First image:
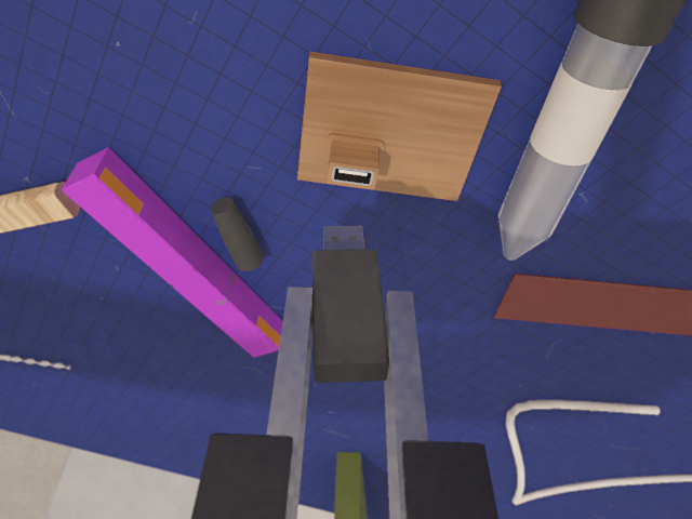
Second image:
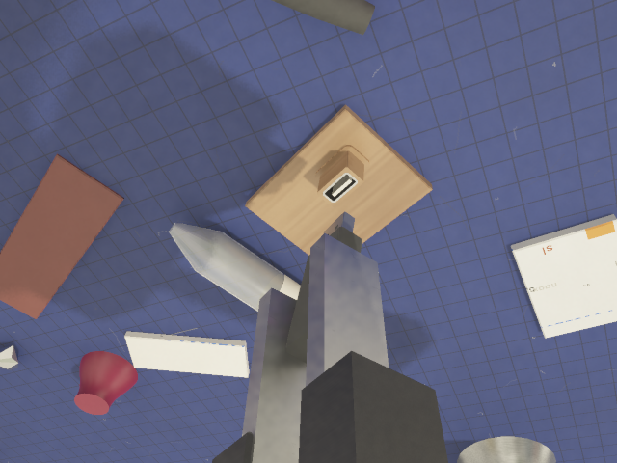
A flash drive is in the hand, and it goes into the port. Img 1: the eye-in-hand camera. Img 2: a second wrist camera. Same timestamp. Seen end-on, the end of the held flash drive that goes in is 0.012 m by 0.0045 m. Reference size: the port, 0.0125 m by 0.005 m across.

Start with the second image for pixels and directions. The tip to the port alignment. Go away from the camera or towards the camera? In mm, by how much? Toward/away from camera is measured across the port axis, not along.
Away, 2.0 mm
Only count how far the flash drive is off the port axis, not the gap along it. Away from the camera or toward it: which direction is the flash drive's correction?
Away from the camera.
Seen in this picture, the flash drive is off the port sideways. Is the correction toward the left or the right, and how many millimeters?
Toward the left, 1.3 mm
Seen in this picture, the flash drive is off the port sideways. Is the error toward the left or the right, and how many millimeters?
Toward the right, 1.3 mm
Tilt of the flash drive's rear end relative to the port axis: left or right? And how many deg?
Left, 3.1°
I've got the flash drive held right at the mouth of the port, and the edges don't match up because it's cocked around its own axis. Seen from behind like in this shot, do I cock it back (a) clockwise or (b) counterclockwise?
a
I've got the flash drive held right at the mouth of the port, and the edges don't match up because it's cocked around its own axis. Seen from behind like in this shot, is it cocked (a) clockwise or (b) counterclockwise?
b
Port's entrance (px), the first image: (352, 176)
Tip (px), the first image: (342, 230)
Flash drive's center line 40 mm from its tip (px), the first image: (349, 339)
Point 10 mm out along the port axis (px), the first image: (351, 195)
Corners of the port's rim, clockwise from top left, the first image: (335, 168), (371, 172), (369, 184), (333, 179)
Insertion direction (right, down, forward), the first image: [0.04, -0.73, 0.68]
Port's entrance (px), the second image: (340, 187)
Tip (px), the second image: (339, 224)
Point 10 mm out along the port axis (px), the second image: (338, 202)
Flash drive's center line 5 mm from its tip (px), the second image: (337, 234)
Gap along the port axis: 26.9 mm
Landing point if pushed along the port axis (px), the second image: (343, 183)
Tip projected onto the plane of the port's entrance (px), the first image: (345, 175)
